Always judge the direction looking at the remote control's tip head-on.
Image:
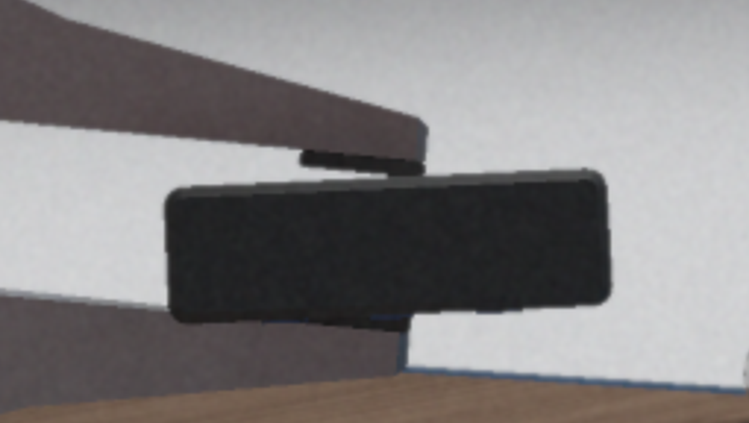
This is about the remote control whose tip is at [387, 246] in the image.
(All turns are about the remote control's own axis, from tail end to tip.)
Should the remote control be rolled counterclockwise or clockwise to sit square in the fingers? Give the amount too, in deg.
8° clockwise
